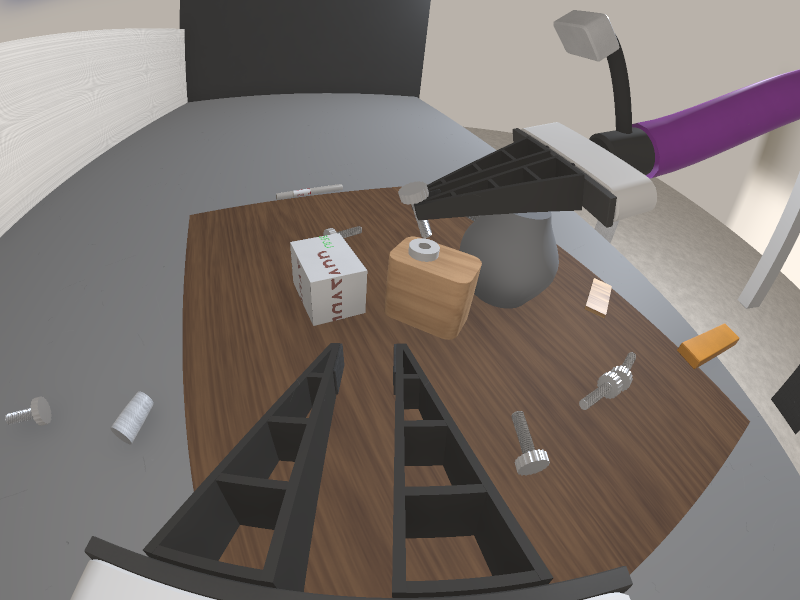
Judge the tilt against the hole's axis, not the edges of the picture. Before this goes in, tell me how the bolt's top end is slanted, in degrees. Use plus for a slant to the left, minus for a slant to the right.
+22°

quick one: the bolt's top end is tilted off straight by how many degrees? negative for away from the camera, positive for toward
+7°

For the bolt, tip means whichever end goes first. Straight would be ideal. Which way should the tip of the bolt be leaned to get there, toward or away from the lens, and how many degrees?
Toward the lens, 7°
